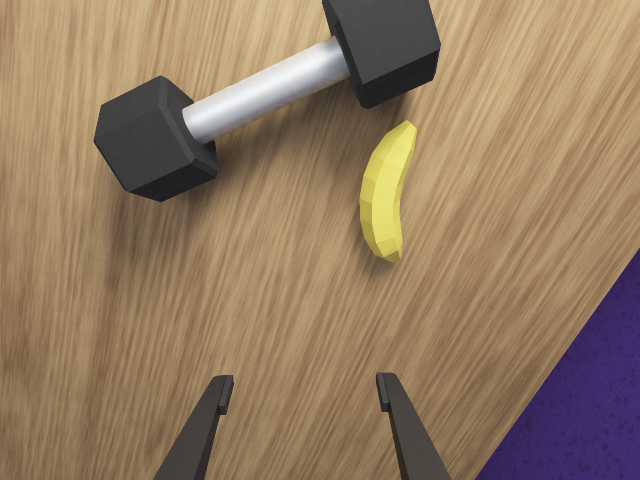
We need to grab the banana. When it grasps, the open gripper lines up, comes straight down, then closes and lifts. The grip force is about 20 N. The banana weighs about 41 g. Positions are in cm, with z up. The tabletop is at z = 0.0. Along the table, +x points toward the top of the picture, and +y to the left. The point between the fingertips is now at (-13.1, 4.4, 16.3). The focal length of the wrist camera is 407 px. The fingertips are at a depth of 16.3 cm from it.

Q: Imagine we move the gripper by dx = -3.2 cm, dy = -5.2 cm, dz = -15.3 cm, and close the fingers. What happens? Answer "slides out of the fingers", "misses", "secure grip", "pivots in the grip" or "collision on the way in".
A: misses

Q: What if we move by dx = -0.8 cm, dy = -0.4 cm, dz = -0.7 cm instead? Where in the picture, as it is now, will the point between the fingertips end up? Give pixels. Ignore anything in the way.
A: (315, 380)

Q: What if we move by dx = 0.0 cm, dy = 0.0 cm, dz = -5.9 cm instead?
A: (307, 300)

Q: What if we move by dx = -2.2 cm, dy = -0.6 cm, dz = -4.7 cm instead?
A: (319, 349)

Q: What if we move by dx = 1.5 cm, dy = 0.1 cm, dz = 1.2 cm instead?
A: (301, 367)
